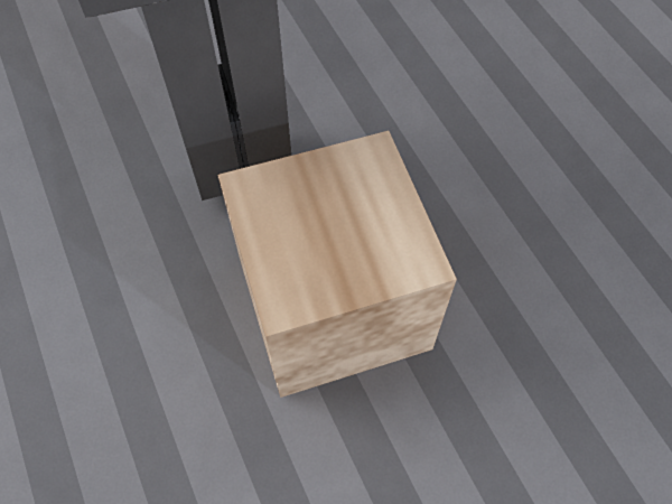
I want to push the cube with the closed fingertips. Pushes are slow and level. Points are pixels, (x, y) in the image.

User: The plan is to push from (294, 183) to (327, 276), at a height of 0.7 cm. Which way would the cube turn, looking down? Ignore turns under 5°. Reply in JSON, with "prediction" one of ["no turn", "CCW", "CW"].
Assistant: {"prediction": "no turn"}
